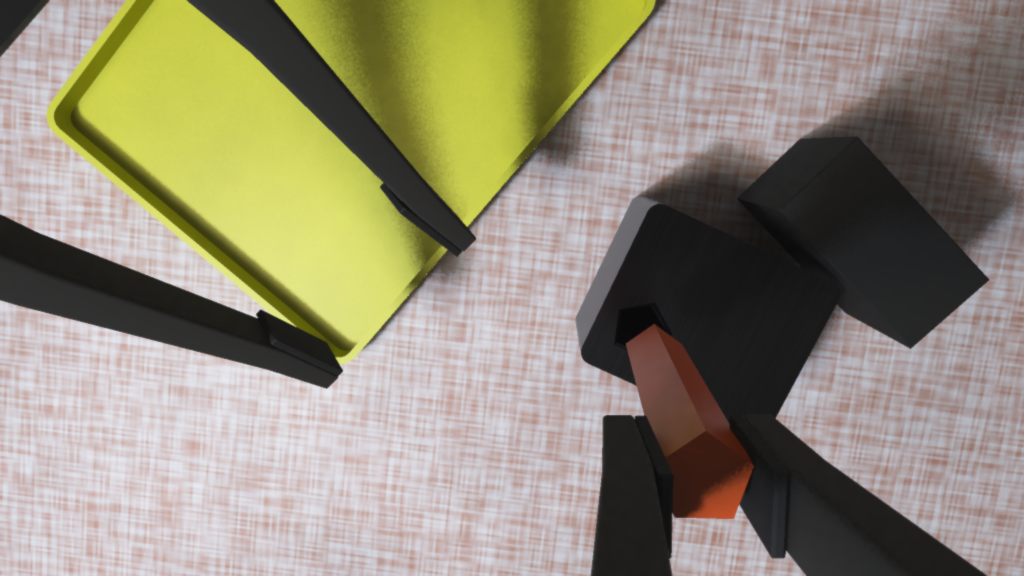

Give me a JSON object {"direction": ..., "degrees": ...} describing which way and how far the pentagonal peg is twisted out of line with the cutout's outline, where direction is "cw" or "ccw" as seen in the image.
{"direction": "ccw", "degrees": 25.0}
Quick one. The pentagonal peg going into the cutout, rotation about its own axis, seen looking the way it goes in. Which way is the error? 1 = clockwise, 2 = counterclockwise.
2
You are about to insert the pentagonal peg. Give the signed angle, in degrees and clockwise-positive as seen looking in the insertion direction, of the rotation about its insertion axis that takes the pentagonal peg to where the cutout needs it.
+25.0°
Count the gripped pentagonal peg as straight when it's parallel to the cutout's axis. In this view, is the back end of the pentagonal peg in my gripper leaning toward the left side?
Yes
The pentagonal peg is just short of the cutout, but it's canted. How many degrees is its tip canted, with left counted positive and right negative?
-2.4°
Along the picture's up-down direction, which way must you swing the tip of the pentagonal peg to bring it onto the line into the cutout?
Upward
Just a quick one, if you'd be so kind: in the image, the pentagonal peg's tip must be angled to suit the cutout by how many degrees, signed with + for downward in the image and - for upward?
-1.8°
